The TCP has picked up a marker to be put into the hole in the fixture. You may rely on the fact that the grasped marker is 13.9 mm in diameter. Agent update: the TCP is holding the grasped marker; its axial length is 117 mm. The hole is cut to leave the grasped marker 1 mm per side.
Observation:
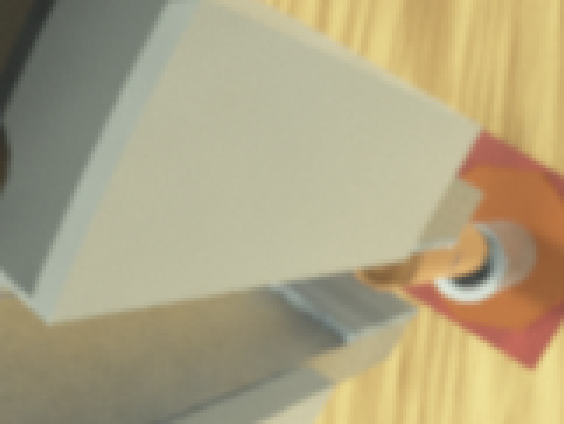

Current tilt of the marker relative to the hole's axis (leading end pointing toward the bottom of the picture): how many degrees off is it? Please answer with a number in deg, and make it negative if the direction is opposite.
2
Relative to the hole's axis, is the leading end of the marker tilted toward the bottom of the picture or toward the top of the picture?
down
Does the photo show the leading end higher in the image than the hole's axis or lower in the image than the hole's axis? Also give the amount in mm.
4.9 mm higher
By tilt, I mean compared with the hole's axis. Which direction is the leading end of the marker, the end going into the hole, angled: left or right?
left
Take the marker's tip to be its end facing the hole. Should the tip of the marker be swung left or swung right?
It should be swung right.
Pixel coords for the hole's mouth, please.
(466, 262)
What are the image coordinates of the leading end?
(467, 248)
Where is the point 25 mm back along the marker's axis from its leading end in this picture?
(453, 248)
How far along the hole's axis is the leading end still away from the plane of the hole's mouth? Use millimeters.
Unclear from nearly end-on: roughly 0 to 17 mm. A look from the side would help.
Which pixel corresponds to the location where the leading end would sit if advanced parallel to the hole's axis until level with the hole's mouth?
(475, 246)
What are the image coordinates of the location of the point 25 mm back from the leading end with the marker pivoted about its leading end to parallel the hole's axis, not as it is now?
(446, 252)
